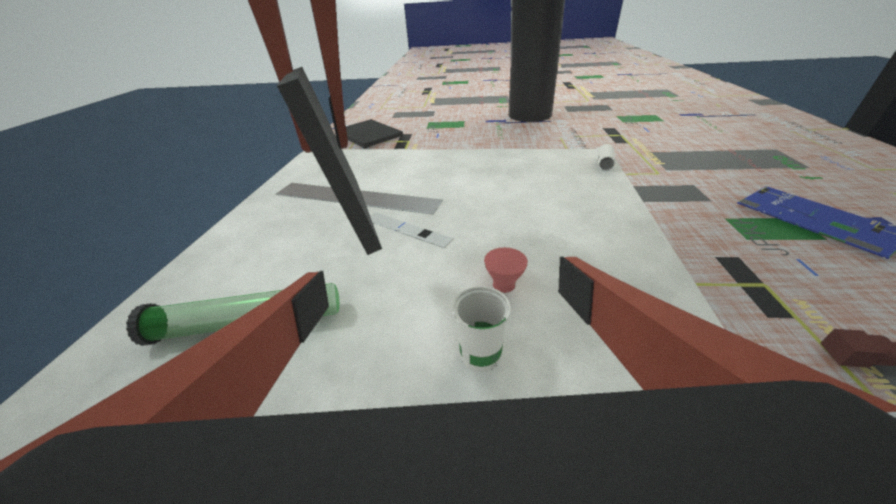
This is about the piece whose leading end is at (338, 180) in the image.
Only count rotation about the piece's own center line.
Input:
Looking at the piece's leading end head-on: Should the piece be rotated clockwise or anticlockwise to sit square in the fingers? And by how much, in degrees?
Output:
clockwise, 15°
